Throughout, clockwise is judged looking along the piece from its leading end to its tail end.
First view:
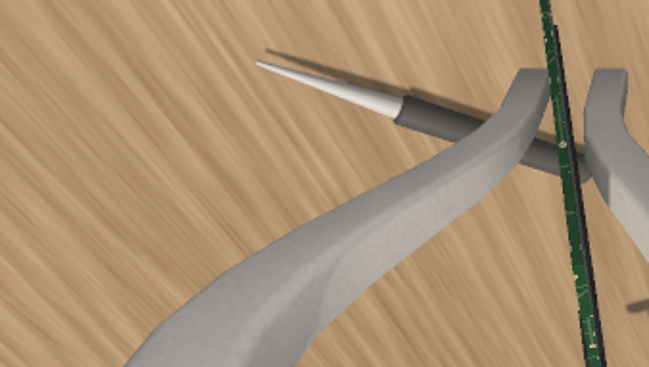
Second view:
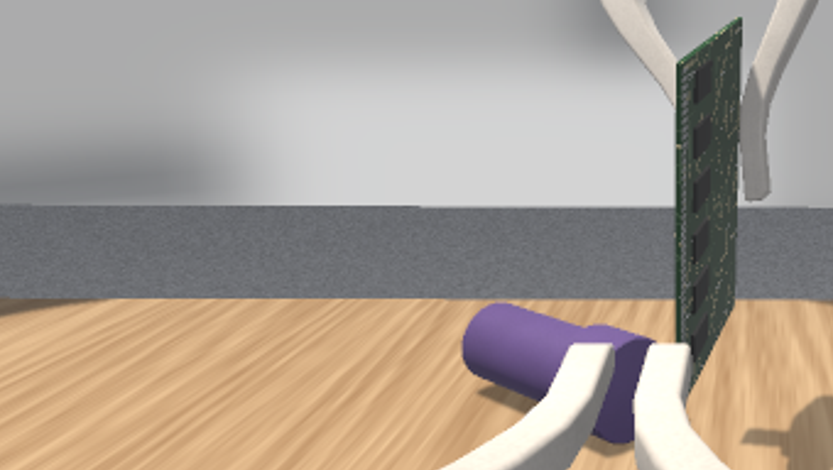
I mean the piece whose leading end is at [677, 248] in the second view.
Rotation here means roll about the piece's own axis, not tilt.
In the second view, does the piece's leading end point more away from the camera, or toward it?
Toward

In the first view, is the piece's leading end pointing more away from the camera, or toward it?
Away

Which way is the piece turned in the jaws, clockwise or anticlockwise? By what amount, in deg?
Clockwise, 13.5°
